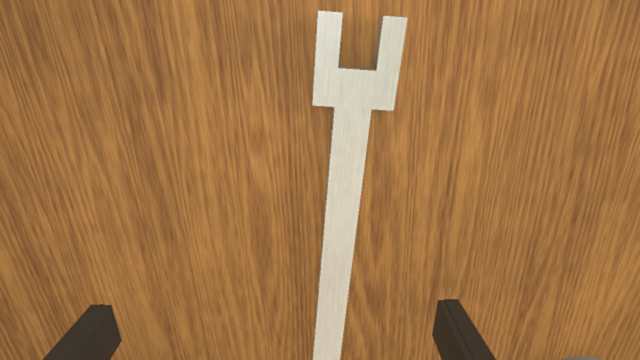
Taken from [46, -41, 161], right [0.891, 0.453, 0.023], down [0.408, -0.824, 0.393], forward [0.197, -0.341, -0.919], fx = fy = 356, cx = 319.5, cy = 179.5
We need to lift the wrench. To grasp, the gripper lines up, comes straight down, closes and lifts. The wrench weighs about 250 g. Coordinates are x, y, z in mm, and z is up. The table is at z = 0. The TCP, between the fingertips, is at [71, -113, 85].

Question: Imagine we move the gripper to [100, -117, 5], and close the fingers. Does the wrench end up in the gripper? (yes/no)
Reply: yes

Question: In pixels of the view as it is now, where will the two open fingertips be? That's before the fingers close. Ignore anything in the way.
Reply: [252, 225] and [426, 223]

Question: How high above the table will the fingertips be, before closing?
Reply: 5 mm

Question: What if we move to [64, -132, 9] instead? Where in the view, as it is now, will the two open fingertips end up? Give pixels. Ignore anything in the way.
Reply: [169, 226] and [350, 224]

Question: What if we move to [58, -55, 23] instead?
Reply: [203, 78] and [437, 77]

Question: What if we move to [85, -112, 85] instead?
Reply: [164, 337] and [473, 332]
